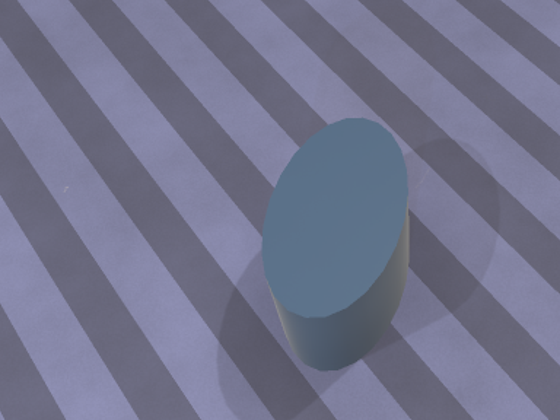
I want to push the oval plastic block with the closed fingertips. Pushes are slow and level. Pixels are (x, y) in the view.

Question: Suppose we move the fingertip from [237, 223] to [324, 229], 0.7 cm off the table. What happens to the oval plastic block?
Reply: It slides, and turns clockwise by about 10° (seen from above).

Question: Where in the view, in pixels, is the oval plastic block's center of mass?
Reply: [341, 243]
